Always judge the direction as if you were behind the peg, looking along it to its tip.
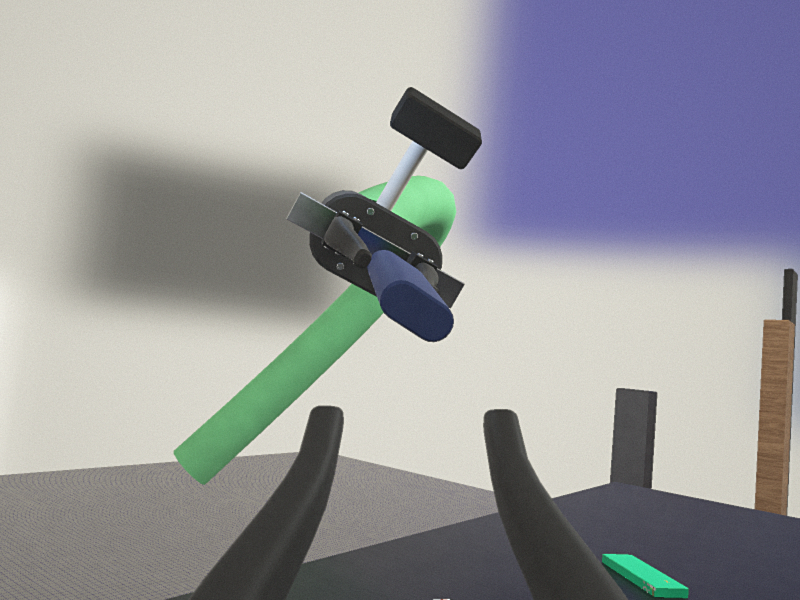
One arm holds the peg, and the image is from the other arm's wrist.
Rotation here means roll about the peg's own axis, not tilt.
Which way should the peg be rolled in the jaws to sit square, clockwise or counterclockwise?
clockwise
